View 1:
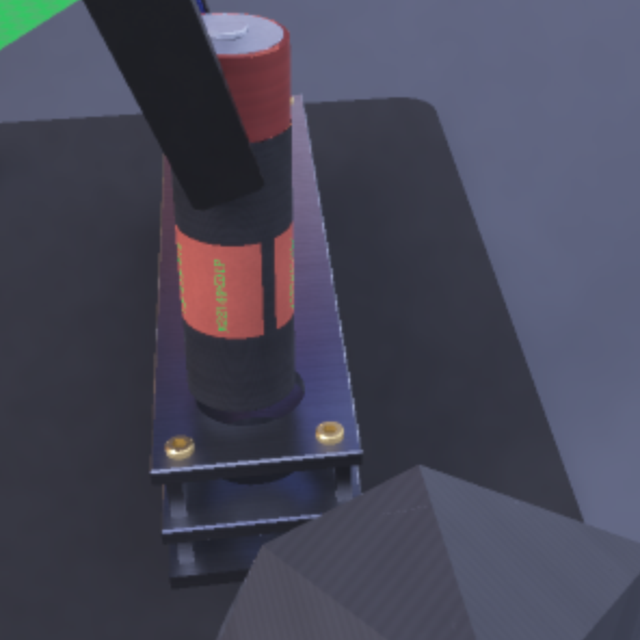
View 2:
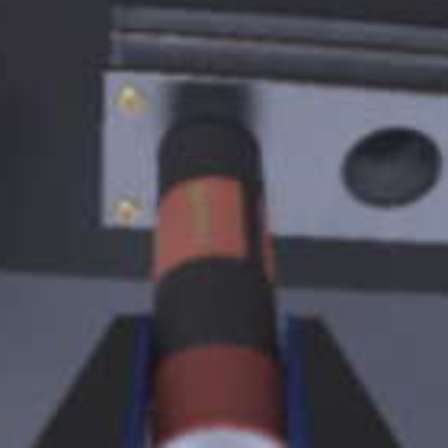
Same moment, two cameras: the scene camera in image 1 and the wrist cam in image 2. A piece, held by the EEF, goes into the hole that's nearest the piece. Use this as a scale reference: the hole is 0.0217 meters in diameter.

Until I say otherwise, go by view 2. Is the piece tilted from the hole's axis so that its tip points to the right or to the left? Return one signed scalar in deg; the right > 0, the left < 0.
-1

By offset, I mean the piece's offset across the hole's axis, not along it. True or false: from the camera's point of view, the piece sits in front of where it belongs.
True

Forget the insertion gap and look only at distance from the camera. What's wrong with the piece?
Too close to the camera.

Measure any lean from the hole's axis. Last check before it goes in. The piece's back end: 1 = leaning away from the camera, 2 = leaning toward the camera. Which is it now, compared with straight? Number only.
1

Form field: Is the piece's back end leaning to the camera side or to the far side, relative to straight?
The back end leans 3° to the far side.

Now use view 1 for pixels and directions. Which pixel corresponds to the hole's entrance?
[250, 391]

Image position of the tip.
[241, 381]

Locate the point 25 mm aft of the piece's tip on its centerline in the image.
[236, 271]

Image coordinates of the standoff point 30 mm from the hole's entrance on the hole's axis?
[235, 261]

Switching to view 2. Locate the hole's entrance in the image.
[209, 158]

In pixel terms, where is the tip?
[209, 160]

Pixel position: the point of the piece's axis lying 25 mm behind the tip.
[213, 250]

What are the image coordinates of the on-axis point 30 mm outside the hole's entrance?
[210, 259]

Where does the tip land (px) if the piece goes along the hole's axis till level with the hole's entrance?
[209, 152]

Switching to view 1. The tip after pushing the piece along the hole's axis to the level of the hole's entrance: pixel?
[243, 392]

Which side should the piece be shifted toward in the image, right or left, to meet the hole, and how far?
Right, 1.4 mm

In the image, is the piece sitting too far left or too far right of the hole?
Left

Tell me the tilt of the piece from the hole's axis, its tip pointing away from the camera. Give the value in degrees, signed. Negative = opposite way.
-1
